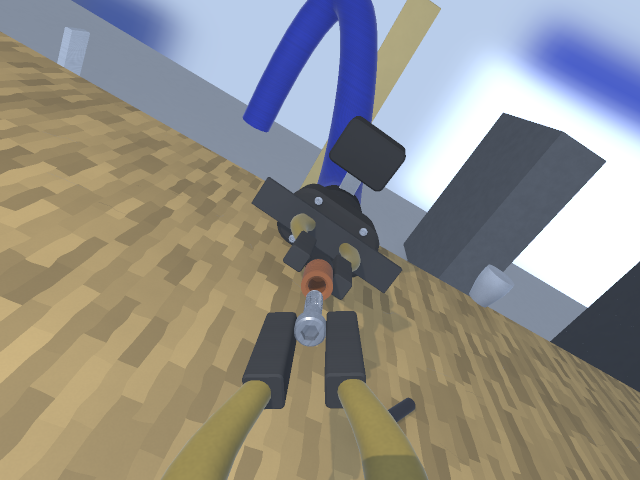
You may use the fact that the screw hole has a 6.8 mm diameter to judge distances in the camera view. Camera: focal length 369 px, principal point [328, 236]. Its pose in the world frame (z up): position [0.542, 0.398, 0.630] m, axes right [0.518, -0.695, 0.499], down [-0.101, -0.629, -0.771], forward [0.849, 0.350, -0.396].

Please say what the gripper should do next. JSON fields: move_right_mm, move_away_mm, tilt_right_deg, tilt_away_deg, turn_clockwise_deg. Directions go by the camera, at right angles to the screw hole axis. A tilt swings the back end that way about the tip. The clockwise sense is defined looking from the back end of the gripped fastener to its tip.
{"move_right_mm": 0.3, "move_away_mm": 0.1, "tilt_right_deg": 0, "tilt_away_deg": 0, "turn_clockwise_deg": 0}
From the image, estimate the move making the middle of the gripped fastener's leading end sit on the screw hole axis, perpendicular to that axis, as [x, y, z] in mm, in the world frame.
[0.2, -0.3, 0.0]
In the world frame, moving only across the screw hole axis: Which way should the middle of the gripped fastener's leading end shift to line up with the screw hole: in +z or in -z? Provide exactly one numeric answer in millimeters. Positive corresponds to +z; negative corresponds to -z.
0.0
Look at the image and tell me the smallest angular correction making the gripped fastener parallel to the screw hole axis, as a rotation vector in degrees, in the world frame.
[0, 0, 0]
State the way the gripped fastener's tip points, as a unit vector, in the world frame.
[0.86, 0.48, -0.19]
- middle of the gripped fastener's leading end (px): [314, 297]
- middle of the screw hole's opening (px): [316, 286]
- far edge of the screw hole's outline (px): [315, 295]
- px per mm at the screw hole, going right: 2.6
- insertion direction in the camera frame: [0.01, -0.24, 0.97]
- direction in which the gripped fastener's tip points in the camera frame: [0.02, -0.24, 0.97]
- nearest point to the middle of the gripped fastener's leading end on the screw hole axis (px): [315, 298]
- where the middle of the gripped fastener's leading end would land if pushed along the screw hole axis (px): [316, 286]
